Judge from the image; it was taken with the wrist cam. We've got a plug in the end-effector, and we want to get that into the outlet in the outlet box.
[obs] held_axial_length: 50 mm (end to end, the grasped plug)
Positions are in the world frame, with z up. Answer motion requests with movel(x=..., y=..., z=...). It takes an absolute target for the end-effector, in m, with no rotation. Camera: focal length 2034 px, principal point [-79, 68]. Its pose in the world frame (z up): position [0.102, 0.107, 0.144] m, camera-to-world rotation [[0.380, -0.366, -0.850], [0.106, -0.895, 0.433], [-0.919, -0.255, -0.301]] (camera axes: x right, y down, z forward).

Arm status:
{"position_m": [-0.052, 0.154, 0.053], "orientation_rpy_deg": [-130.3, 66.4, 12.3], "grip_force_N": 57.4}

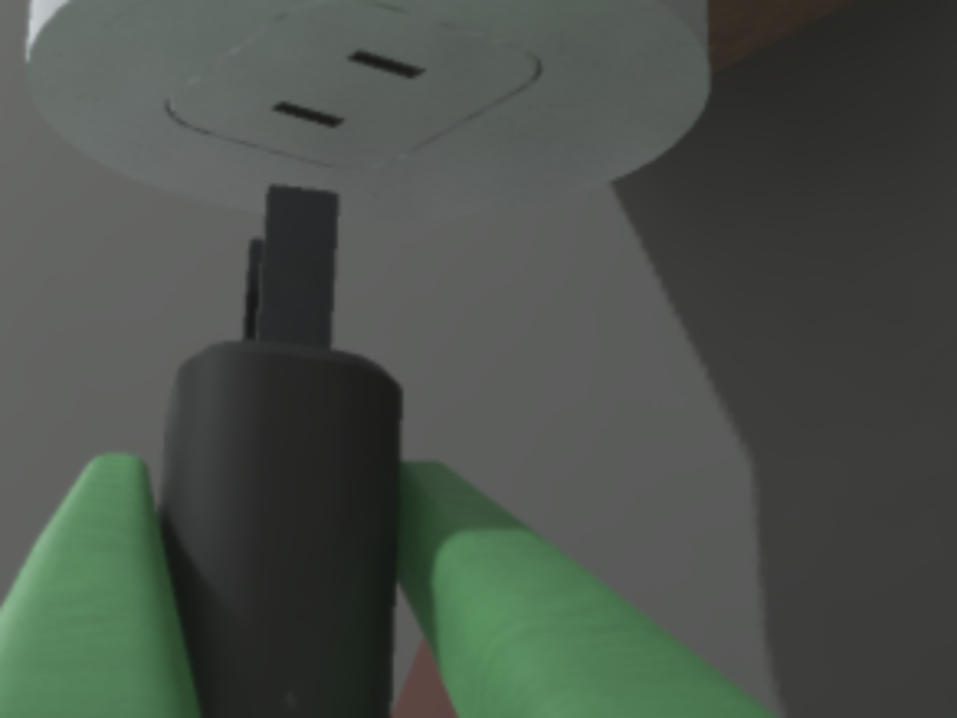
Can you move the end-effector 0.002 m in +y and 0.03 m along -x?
movel(x=-0.082, y=0.156, z=0.053)

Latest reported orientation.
[-130.3, 66.4, 12.3]
